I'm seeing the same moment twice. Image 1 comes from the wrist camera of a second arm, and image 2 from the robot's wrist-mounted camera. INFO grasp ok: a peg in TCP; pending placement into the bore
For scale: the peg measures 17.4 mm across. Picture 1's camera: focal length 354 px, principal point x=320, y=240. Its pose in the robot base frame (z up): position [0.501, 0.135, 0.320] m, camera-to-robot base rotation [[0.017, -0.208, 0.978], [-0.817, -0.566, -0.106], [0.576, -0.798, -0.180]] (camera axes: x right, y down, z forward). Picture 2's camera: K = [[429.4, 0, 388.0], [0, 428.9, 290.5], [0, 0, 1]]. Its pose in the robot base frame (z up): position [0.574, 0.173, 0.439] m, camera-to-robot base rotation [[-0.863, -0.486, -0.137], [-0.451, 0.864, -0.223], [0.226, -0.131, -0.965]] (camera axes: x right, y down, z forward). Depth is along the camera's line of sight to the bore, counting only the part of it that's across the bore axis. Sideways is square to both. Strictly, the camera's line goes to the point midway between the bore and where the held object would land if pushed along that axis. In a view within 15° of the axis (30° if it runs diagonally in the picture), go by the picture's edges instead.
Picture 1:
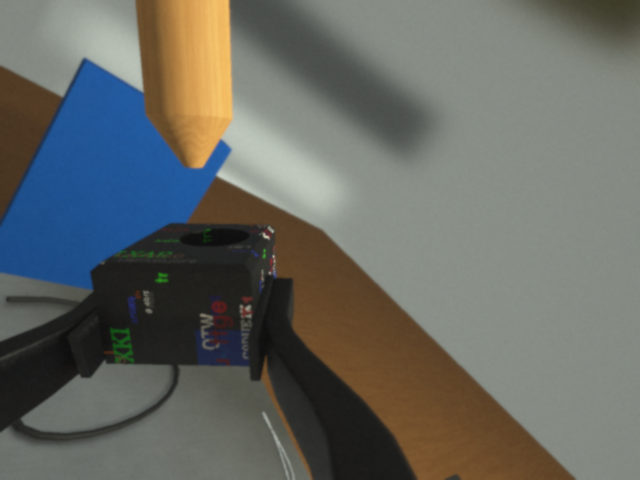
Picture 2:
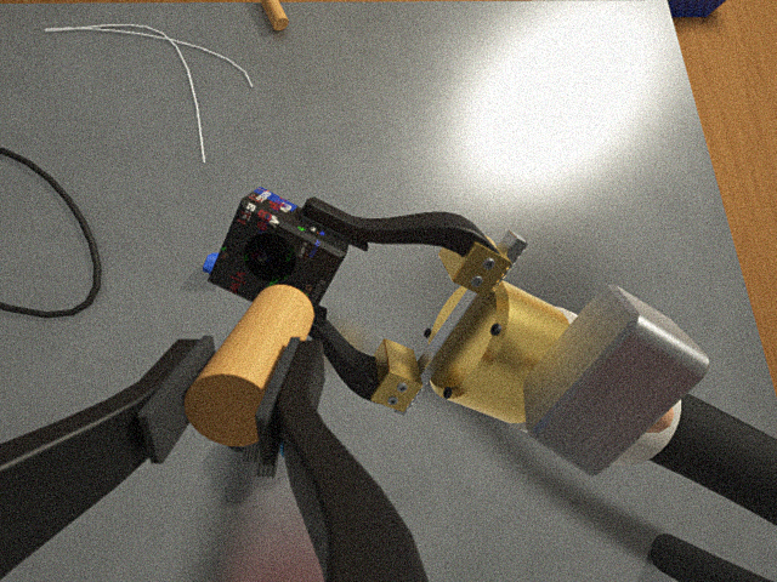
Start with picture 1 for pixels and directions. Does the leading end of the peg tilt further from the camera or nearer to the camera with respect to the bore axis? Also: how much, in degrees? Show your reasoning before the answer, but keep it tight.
If it were straight, the peg would be seen about 85° from end-on
It's seen about 86° from end-on
Its tail end leans 86 - 85 = 1° further from the camera, so its leading end points nearer to the camera
Final answer: 1° nearer
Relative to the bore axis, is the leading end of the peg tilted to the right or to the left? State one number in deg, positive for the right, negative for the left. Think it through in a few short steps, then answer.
Leading end at x=193, y=167
30 mm back along its center line: x=184, y=13
If it were straight, that would be at x=181, y=12
The difference has a component of 3.4 px to the right
At about 5.42 px/mm, that's 3.4 / 5.42 = 0.6 mm
Its tail end leans asin(0.6 / 30) = 1° that way, so its leading end points to the left
Final answer: -1
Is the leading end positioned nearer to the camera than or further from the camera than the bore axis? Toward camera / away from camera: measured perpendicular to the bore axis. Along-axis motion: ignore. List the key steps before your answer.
Picture 1: leading end at x=193, y=167, bore at x=215, y=236
Picture 2: leading end at x=291, y=298, bore at x=269, y=258
Let g be the gap along the axis, d the offset away from picture 1's camera, and s the offset to the right in picture 1
s ≈ -3.9 mm
In picture 1 it looks 15.6 mm out along the axis: 0.97 g + 0.26 d + 0.01 s = 15.6
In picture 2 it looks 12.4 mm across the axis (right is positive): -0.88 d - 0.48 s = 12.4
Solving: g = 19.3 mm, d = -12.0 mm
Final answer: Nearer
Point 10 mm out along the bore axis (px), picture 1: x=213, y=200
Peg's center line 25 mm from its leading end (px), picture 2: x=270, y=337
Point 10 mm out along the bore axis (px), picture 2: x=261, y=268
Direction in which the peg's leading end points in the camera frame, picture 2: [0.01, -0.39, 0.92]
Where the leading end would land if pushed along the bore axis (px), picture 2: x=303, y=274
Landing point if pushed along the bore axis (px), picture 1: x=200, y=251
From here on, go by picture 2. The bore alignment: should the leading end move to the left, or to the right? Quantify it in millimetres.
12.6 mm left
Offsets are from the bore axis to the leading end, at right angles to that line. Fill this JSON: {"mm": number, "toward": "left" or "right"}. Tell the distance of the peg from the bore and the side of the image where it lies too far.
{"mm": 12.6, "toward": "right"}
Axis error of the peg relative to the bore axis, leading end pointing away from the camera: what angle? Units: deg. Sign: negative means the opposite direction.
1
